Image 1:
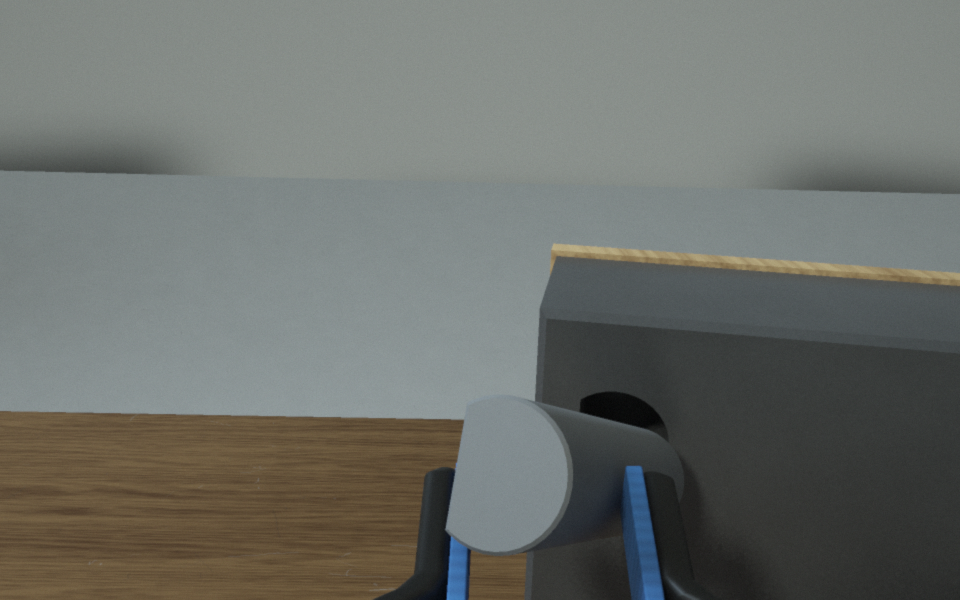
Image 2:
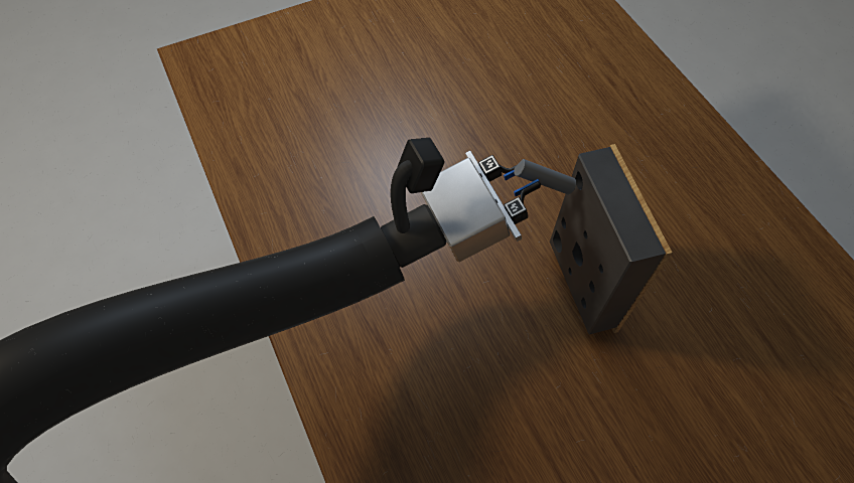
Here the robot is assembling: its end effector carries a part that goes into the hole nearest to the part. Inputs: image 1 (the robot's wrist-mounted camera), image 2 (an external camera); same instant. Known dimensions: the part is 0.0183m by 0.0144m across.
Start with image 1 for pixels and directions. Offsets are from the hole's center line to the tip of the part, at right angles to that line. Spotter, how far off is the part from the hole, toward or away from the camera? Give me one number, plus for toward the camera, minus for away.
-1.8 mm

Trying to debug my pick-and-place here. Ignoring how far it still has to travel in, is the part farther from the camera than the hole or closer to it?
Farther

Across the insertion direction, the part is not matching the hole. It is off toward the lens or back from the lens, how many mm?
Back from the lens, 1.8 mm.

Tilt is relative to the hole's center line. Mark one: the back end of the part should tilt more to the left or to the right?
right

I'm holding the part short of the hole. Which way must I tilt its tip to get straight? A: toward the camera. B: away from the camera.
A

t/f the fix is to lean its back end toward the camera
false

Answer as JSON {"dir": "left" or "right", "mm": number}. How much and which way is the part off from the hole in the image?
{"dir": "right", "mm": 4.0}

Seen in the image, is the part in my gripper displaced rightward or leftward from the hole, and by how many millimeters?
Rightward, 4.0 mm
